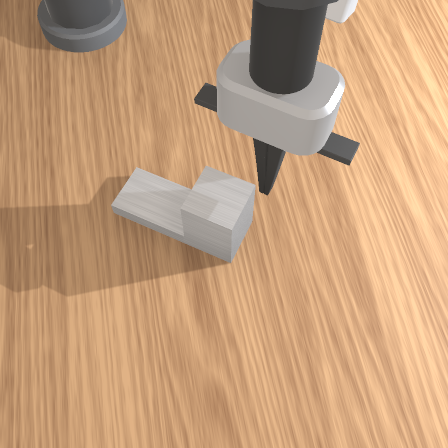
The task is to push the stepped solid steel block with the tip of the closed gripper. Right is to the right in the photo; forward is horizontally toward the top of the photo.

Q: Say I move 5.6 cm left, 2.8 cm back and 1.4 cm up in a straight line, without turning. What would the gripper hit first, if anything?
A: The stepped solid steel block
